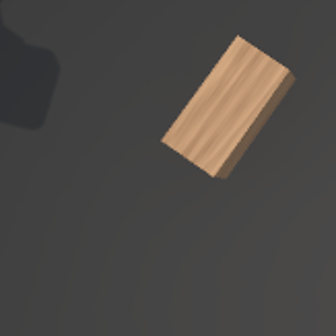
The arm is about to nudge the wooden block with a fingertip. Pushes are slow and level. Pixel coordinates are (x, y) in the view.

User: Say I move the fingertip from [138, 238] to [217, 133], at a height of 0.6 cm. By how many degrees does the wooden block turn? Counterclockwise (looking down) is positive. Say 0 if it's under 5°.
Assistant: 0

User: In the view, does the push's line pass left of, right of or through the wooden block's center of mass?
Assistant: Through it

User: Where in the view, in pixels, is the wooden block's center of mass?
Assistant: [231, 108]

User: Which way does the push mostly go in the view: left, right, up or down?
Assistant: up
